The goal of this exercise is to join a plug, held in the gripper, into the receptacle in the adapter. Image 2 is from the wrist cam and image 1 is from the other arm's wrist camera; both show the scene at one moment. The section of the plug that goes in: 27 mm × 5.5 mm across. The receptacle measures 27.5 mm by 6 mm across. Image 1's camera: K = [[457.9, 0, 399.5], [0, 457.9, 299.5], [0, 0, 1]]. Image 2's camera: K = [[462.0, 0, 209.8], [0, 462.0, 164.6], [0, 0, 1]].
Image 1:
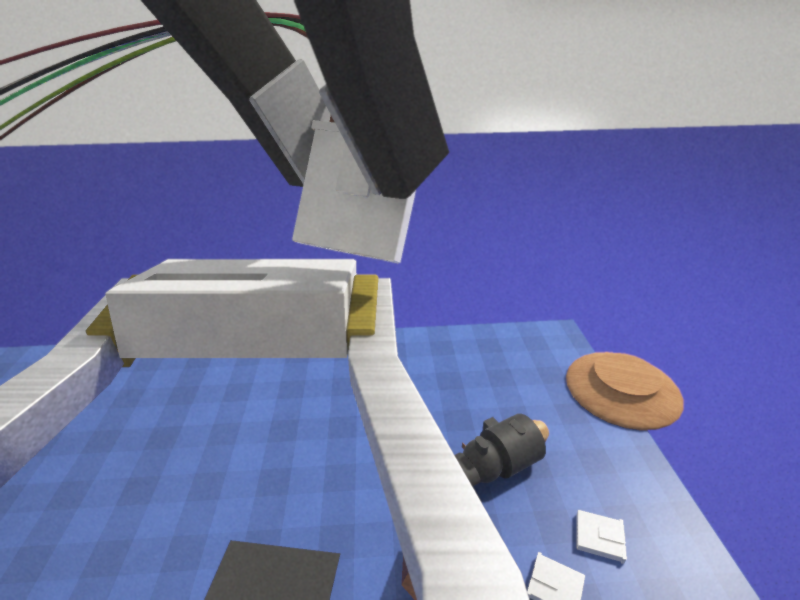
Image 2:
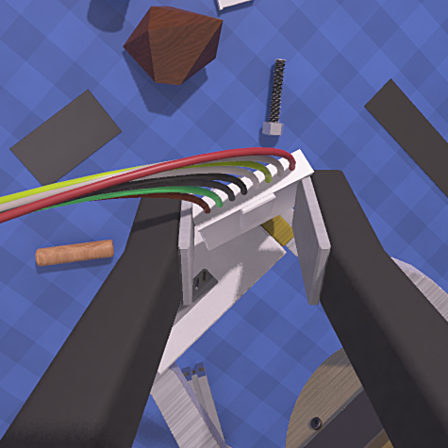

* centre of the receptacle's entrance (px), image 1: x=207, y=276
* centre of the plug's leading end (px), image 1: x=345, y=252
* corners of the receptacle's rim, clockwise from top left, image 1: x=142, y=280, x=155, y=273, x=268, y=273, x=261, y=280
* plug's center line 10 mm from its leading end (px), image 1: x=353, y=211
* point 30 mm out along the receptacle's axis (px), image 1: x=187, y=143
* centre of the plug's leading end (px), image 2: x=247, y=220
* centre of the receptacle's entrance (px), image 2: x=178, y=307
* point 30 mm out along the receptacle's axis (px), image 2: x=168, y=351
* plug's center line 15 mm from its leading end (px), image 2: x=248, y=206
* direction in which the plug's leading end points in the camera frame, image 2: [0.06, 0.34, 0.94]
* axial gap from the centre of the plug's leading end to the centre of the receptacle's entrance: 5 mm
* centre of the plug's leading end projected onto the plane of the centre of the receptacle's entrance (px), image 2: x=246, y=217
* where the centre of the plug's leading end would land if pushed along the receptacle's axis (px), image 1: x=346, y=271
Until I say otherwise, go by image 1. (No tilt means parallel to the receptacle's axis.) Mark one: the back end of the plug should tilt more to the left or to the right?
left
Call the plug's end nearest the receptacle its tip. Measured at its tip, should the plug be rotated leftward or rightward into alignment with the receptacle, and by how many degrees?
Rightward, 16°
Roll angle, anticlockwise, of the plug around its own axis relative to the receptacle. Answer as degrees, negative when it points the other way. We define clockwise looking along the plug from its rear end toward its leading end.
-17
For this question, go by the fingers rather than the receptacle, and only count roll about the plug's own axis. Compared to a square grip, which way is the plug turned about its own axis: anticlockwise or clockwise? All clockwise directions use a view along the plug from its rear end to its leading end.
anticlockwise
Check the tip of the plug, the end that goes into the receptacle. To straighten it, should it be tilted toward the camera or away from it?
Away from it
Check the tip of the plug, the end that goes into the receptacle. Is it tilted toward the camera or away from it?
Toward the camera
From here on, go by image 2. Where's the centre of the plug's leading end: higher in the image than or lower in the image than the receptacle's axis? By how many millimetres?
26 mm higher
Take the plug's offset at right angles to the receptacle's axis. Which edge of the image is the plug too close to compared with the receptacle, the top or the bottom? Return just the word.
top
